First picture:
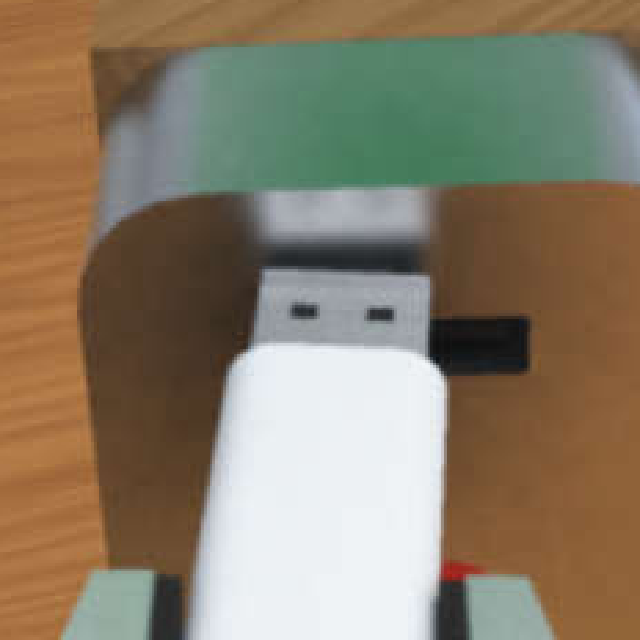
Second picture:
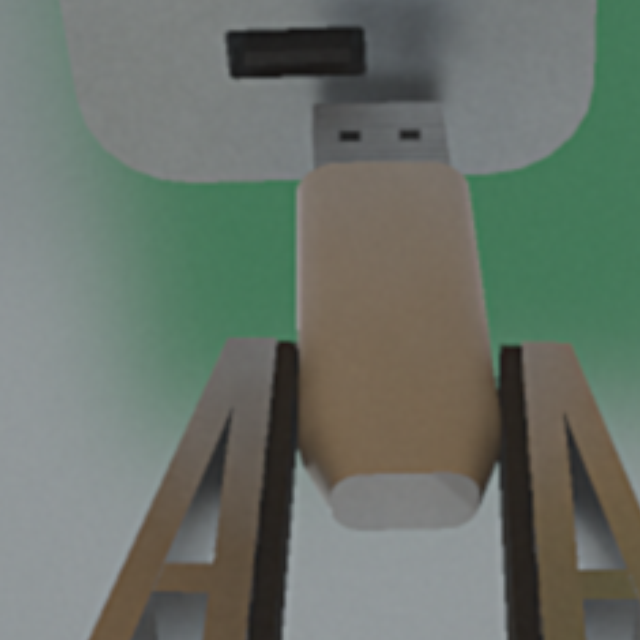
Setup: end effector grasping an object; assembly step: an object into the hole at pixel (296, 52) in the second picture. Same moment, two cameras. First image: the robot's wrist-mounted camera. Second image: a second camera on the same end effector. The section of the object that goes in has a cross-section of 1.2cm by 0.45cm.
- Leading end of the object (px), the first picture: [346, 296]
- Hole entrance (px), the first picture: [444, 347]
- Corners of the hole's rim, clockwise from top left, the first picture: [357, 320], [530, 315], [529, 374], [359, 379]
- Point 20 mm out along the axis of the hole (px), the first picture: [454, 510]
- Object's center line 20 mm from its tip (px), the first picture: [329, 459]
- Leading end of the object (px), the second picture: [377, 122]
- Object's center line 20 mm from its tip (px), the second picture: [386, 251]
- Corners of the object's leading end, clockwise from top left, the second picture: [311, 102], [443, 100], [442, 142], [312, 144]
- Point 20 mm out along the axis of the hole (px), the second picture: [283, 175]
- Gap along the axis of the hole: 0.2 cm
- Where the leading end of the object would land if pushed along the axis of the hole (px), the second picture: [377, 108]
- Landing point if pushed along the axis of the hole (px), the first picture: [346, 279]
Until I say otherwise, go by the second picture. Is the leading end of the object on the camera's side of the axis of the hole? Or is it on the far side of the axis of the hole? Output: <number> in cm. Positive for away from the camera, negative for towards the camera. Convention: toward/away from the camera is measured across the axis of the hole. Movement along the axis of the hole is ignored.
0.5
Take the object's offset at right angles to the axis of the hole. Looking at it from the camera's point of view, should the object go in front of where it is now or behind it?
front
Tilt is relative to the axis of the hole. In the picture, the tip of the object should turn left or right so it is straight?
right
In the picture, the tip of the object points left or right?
left
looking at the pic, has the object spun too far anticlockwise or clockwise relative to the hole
clockwise
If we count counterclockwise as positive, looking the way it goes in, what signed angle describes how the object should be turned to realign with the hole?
3°
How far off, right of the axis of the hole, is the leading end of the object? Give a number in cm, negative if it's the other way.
0.8
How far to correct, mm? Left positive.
8 mm
